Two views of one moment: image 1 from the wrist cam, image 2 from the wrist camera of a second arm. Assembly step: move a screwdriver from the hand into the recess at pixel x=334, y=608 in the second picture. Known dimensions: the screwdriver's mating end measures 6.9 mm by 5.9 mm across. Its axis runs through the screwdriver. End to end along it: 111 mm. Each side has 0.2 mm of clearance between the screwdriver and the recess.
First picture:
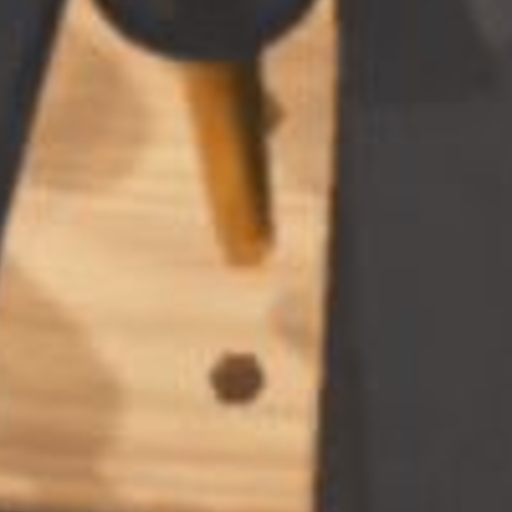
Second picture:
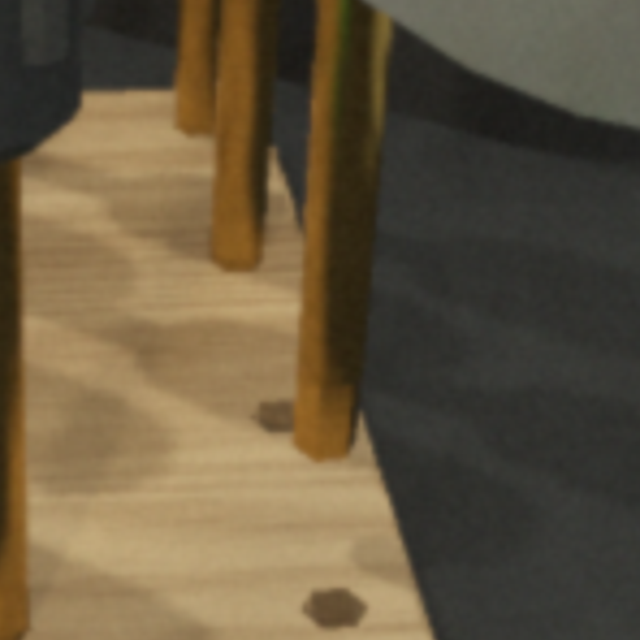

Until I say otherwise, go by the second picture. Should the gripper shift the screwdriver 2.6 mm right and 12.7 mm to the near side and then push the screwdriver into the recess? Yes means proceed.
No. Tilt the screwdriver's upper end 2 degrees to the far side, pivoting on its bottom. Turn it 3 degrees clockwise, as seen from its upper end. Then make that move, and slide it straight in.
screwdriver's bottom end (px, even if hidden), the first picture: x=246, y=244
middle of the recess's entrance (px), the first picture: x=237, y=378
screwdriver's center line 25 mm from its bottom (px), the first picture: x=235, y=165
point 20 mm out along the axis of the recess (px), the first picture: x=232, y=332
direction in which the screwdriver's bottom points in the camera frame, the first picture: [0.04, 0.53, 0.85]
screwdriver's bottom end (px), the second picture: x=324, y=446
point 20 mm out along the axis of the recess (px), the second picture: x=350, y=450
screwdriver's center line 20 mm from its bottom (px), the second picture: x=336, y=283
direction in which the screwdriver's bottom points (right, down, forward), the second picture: [0.02, 0.71, 0.71]
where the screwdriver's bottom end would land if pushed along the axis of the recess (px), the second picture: x=316, y=531
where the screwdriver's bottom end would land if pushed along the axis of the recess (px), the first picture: x=248, y=274
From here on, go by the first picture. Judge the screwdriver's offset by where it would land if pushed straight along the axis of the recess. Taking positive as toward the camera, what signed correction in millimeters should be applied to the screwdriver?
+12.7 mm
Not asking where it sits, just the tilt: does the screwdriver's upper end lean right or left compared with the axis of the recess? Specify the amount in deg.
1 degree left
